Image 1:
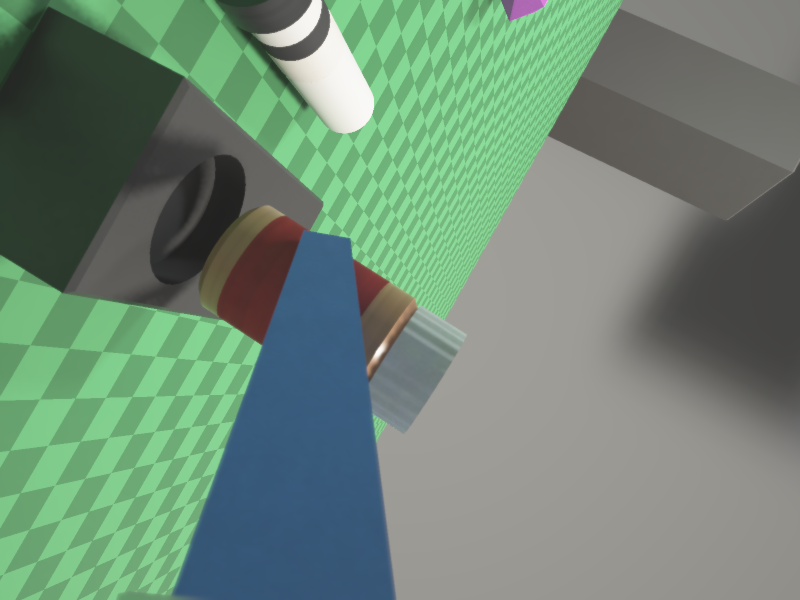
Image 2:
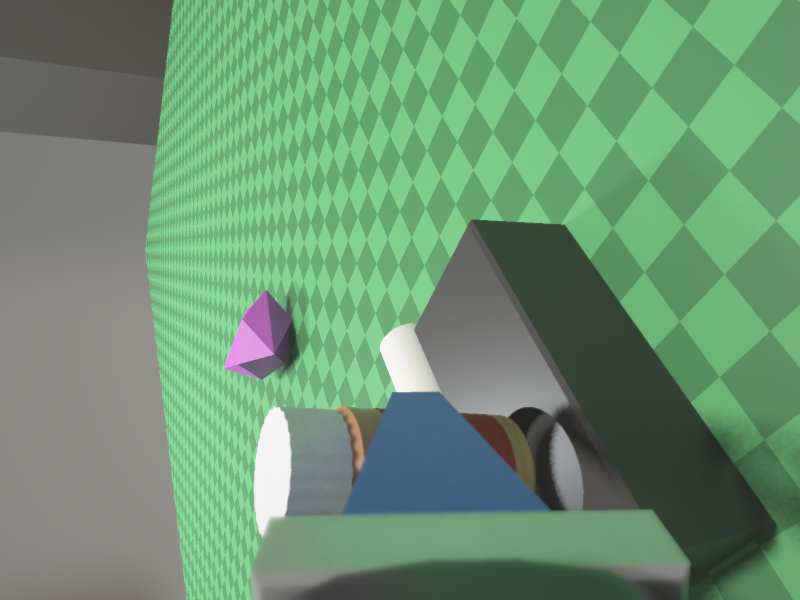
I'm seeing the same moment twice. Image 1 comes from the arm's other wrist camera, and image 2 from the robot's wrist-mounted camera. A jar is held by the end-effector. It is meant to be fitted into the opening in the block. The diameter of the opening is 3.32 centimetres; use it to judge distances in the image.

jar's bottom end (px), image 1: (231, 252)
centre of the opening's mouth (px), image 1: (201, 221)
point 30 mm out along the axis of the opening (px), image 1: (310, 282)
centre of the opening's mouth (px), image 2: (535, 476)
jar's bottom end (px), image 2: (504, 475)
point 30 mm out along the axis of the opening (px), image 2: (425, 494)
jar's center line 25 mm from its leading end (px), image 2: (407, 474)
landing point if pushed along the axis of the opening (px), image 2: (540, 470)
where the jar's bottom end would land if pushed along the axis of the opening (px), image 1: (195, 231)

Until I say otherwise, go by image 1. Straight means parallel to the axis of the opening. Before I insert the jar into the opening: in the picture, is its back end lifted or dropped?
Dropped

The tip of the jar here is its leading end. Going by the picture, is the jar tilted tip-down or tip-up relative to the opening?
tip-up

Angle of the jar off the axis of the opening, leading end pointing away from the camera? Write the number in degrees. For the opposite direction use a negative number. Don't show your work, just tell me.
-7
